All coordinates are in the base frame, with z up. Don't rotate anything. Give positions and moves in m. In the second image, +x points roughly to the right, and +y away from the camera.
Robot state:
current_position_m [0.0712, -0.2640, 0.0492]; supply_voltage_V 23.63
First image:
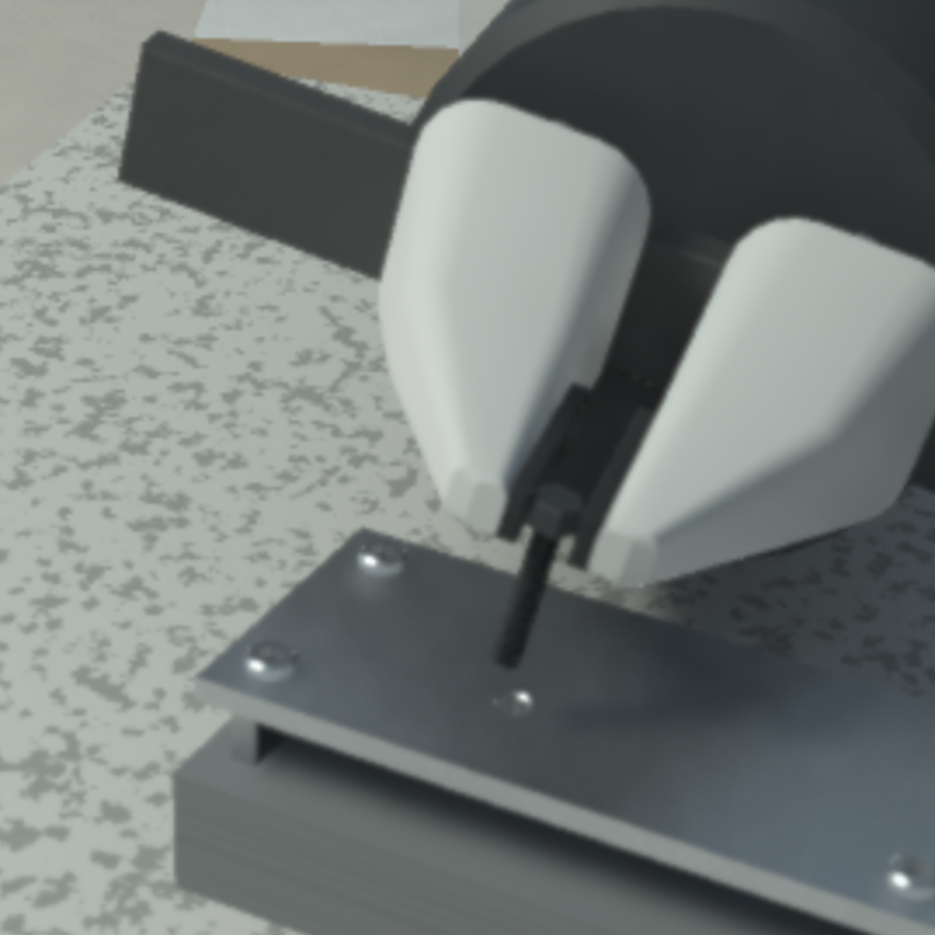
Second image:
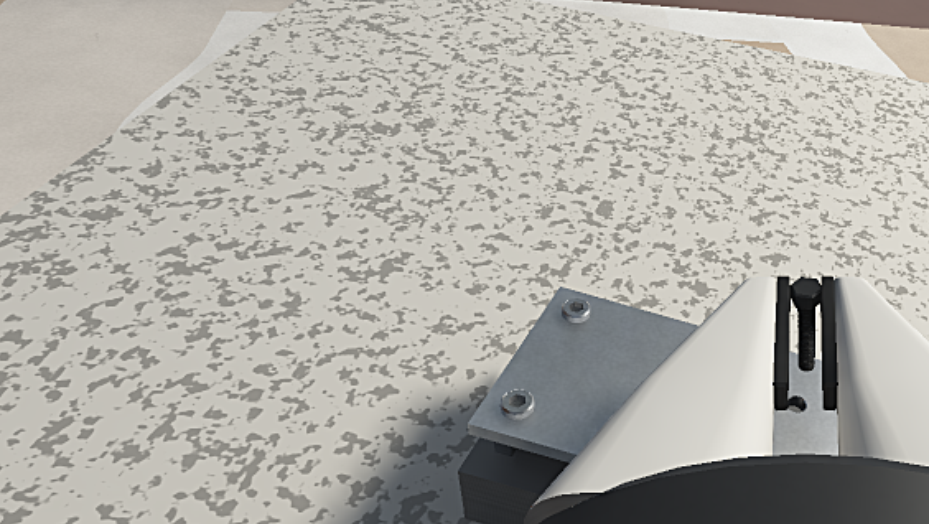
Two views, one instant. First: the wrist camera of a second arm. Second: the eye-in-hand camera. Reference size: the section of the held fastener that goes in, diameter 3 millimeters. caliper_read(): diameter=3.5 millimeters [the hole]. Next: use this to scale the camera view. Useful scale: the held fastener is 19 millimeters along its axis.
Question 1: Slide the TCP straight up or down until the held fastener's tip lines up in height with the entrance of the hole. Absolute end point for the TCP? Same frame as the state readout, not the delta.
[0.0712, -0.2640, 0.0423]
